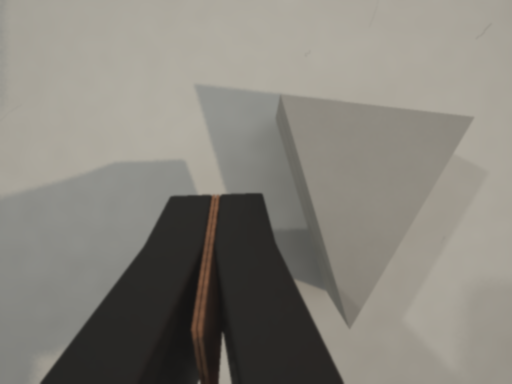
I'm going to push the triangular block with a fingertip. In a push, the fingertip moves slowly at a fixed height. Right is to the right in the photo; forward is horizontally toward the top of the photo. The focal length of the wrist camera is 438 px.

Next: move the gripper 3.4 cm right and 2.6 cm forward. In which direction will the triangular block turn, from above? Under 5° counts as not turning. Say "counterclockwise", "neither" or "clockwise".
clockwise

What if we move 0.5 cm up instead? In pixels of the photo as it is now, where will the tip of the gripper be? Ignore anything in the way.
(218, 240)
